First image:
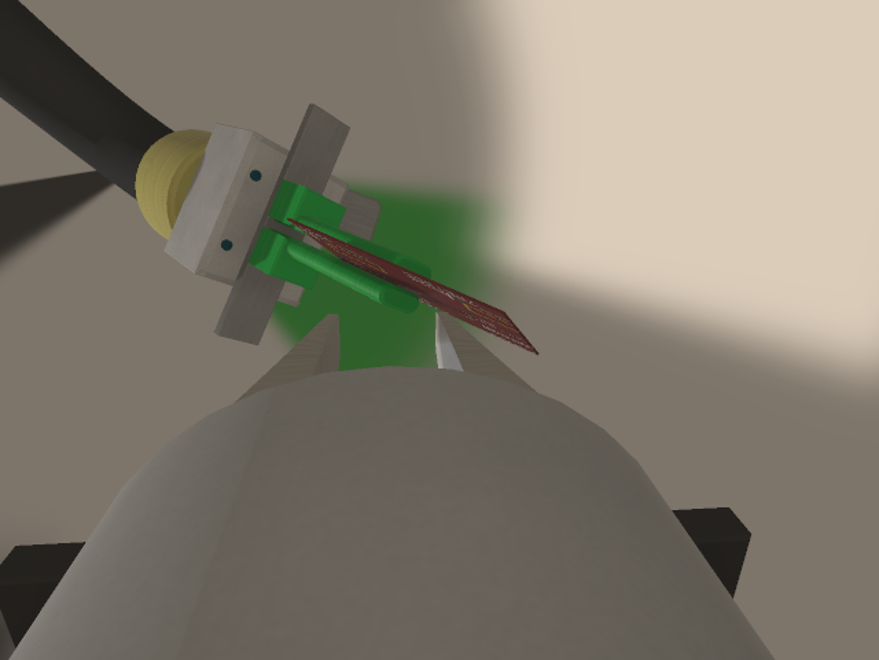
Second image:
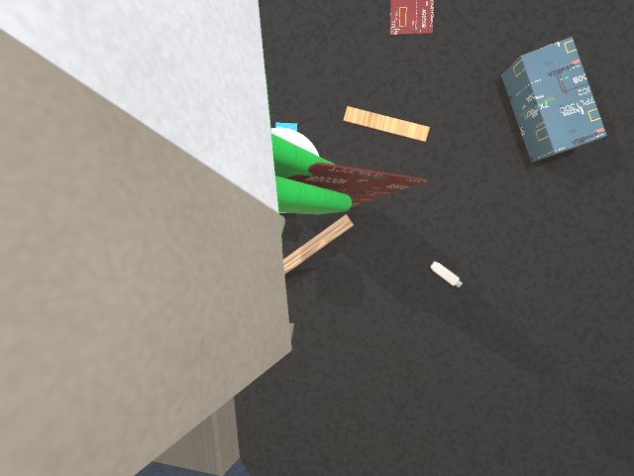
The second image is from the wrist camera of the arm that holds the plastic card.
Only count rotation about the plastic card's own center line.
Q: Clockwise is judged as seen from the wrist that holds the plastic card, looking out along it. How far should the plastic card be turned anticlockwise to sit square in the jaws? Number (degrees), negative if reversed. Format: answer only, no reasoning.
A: -8

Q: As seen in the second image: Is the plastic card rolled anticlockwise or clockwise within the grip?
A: anticlockwise

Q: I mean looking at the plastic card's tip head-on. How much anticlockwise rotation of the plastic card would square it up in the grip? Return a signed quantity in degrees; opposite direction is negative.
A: 8
